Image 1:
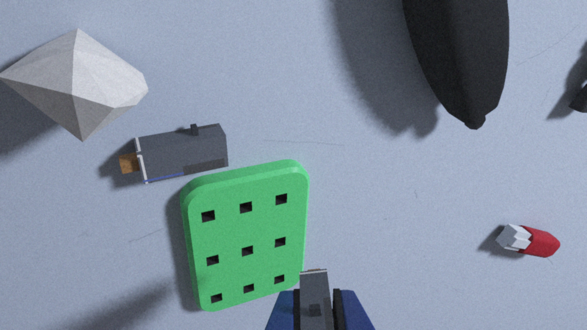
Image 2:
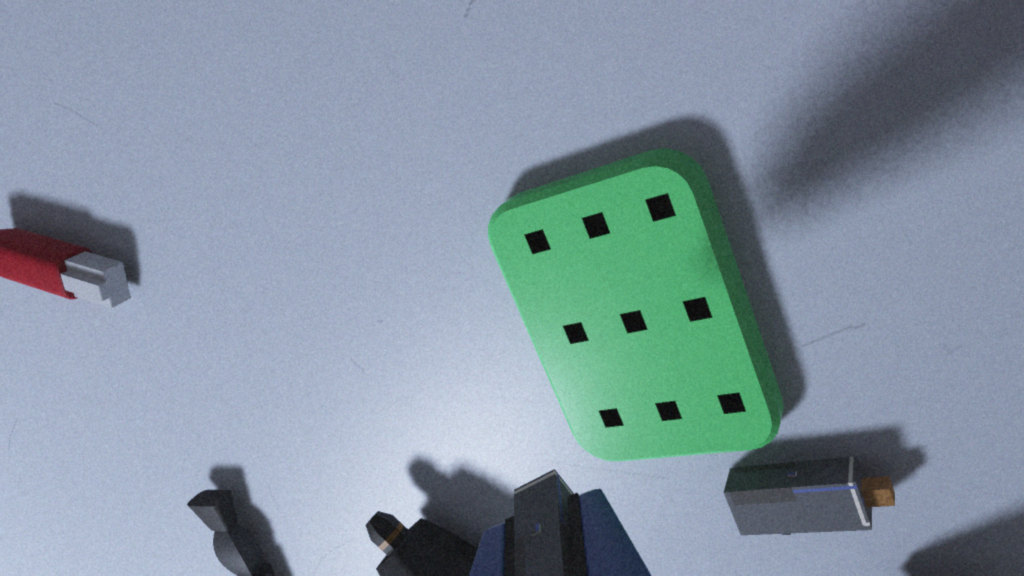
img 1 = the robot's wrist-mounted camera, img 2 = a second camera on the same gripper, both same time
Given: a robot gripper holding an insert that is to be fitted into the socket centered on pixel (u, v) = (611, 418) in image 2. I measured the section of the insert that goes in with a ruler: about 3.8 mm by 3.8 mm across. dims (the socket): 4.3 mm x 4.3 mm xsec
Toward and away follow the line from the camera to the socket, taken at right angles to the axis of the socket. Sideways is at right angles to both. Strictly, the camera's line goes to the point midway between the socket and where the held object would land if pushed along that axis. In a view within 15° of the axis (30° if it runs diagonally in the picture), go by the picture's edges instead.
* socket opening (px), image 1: (281, 199)
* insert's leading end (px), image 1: (314, 273)
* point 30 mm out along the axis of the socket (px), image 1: (319, 259)
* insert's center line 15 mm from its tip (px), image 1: (317, 311)
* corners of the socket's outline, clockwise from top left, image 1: (275, 195), (287, 192), (286, 202), (275, 205)
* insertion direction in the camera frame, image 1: [-0.39, -0.52, 0.76]
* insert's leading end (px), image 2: (550, 481)
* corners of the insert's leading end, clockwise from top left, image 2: (534, 478), (553, 469), (565, 483), (546, 493)
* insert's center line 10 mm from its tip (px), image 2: (553, 523)
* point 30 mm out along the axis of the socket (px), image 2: (559, 515)
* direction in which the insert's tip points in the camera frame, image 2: [0.00, -0.43, 0.90]
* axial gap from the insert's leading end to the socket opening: 0.029 m
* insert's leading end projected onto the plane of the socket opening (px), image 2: (602, 390)
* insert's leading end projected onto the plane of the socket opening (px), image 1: (279, 214)
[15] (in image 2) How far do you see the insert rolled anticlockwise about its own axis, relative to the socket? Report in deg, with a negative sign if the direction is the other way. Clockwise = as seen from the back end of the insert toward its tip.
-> 9
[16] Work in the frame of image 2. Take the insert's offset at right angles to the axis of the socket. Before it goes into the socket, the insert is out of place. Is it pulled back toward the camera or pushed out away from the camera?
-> Pulled back
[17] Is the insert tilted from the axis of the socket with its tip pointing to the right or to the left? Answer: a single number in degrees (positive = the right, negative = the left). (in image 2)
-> -22
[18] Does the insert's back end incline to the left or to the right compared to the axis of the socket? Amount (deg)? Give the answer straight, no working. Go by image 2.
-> 22° right
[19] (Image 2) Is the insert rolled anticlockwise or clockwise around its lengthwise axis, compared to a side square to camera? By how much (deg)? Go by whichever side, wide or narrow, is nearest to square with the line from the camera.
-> 29° anticlockwise
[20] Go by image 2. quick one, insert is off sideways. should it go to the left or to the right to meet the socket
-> to the right
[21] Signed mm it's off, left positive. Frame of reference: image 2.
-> 4 mm
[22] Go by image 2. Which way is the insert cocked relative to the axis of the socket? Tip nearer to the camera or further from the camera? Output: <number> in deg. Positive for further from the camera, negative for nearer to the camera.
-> 11
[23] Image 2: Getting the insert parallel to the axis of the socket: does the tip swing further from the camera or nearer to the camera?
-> nearer
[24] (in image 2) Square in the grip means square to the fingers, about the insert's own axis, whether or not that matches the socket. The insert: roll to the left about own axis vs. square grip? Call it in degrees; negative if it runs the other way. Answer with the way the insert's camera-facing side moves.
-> 7
